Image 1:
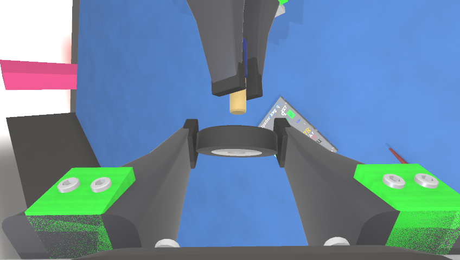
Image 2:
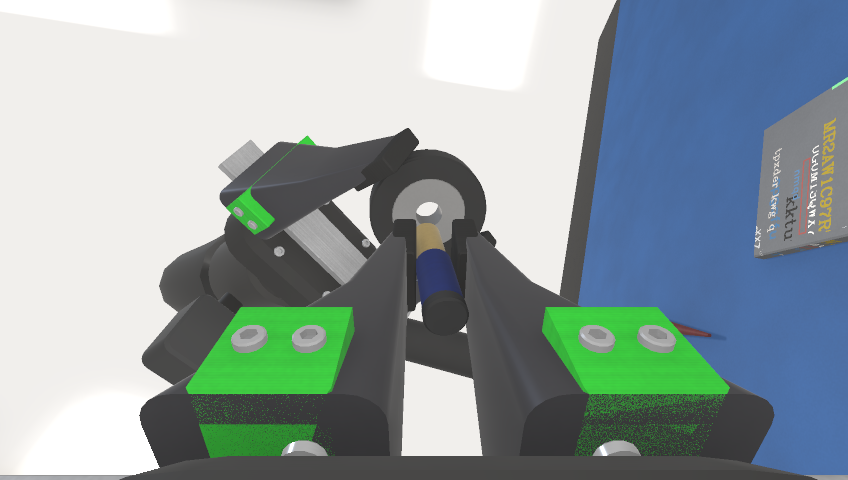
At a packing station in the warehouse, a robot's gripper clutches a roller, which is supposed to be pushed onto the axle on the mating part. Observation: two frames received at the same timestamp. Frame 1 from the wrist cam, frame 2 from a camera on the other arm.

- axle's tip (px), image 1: [237, 112]
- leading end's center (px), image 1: [236, 134]
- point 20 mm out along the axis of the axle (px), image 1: [238, 147]
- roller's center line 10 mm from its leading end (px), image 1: [236, 152]
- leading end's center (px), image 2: [429, 214]
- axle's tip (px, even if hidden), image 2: [426, 234]
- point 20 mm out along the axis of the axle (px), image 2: [421, 213]
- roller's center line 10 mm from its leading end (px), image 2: [425, 205]
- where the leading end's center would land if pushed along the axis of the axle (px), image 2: [432, 227]
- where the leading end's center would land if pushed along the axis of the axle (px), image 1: [236, 114]
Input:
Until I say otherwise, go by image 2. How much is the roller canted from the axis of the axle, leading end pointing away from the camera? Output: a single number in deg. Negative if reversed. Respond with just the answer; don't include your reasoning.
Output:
1
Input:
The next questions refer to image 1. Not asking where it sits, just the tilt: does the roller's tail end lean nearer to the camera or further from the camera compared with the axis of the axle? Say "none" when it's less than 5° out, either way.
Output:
none
